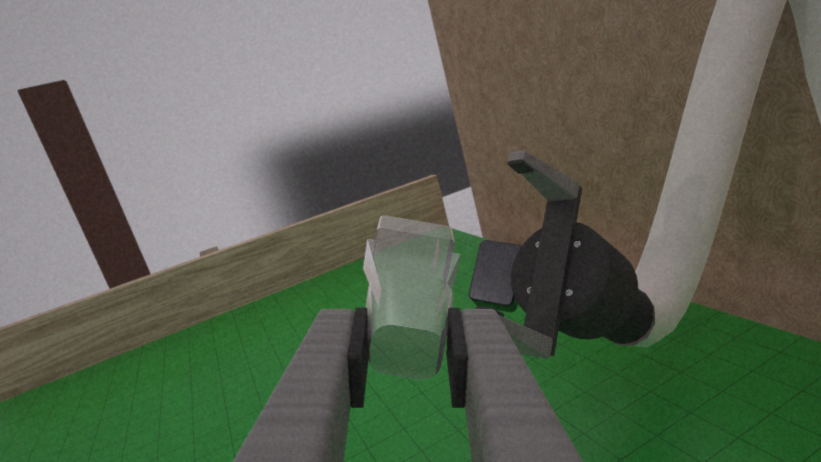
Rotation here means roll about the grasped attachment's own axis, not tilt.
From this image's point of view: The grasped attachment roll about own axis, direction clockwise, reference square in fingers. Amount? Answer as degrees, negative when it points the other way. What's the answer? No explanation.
+9
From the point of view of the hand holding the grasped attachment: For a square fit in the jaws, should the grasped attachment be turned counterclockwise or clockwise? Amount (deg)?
Counterclockwise, 9 degrees
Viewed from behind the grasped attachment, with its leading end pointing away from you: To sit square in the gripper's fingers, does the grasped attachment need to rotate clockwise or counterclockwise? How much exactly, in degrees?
Counterclockwise, 9 degrees
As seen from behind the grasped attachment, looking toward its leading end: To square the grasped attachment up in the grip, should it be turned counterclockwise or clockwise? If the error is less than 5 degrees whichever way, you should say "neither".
Counterclockwise
